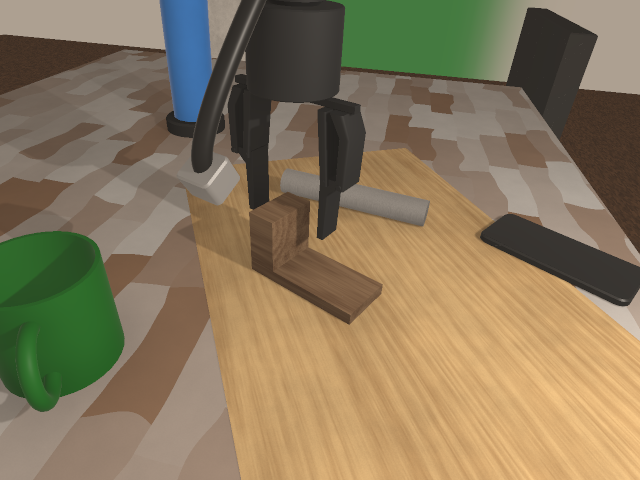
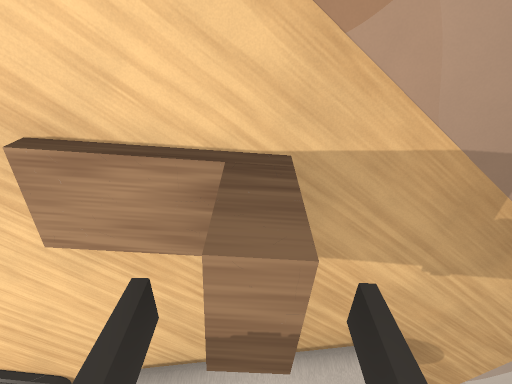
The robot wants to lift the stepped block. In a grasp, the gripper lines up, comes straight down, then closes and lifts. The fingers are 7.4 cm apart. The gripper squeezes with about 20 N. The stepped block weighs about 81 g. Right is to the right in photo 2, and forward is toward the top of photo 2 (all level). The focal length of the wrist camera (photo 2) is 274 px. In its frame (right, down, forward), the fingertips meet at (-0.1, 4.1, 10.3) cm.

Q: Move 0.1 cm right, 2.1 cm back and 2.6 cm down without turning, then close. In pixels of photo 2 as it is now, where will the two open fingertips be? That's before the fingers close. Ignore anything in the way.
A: (181, 282) and (330, 285)

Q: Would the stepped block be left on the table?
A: Yes

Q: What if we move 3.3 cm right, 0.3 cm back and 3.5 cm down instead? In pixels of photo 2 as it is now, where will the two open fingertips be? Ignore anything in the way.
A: (246, 243) and (397, 246)

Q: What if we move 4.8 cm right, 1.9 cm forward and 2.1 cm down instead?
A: (281, 225) and (464, 229)
